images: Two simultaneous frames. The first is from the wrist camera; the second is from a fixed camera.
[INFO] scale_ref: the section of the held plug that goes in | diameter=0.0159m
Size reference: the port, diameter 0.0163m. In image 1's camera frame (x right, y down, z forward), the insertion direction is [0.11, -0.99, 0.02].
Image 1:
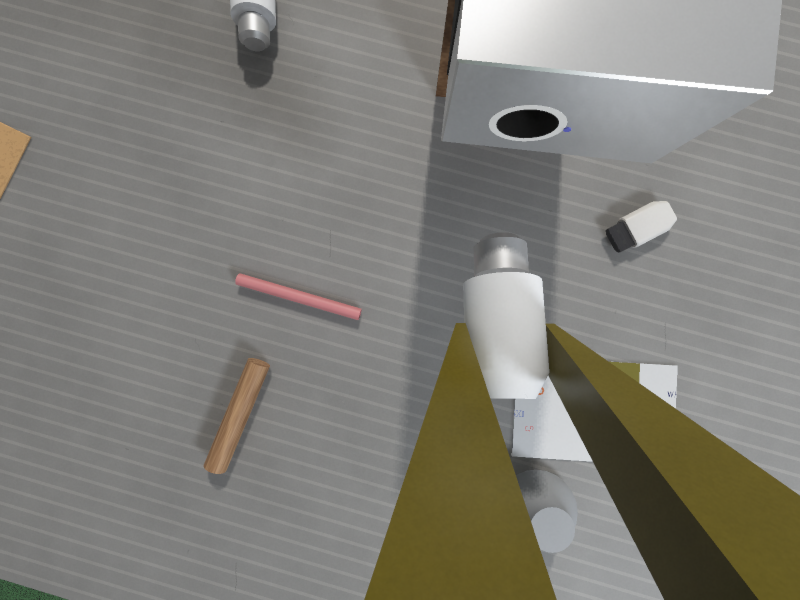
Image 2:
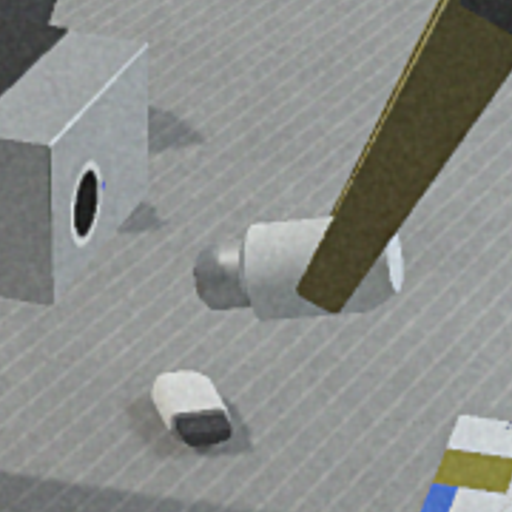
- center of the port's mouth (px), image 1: (526, 124)
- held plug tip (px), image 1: (499, 239)
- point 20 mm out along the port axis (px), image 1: (518, 197)
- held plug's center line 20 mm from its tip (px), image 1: (502, 303)
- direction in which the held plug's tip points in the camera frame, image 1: [0.01, -0.97, 0.24]
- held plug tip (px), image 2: (201, 278)
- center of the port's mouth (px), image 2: (86, 203)
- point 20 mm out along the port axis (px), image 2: (165, 216)
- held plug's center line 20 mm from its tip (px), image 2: (282, 270)
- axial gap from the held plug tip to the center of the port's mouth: 29.2 mm
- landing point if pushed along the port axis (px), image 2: (85, 258)
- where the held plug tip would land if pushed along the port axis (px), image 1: (509, 145)

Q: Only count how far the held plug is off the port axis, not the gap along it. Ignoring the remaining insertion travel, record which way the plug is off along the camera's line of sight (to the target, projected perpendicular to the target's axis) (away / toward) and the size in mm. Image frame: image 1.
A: Away, 13.4 mm

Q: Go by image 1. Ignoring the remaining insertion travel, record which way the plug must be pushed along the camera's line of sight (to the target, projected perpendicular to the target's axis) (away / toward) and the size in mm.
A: Toward, 13.4 mm

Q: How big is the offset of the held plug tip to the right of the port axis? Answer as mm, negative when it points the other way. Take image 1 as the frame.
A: -4.1

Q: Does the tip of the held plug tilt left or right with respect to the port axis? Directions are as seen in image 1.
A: left

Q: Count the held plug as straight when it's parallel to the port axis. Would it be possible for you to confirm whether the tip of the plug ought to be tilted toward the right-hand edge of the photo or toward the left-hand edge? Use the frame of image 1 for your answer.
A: It ought to be tilted toward the right-hand edge.

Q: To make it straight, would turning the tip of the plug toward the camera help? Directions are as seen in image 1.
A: Yes

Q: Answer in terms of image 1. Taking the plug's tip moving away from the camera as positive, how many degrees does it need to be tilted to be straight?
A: -11°
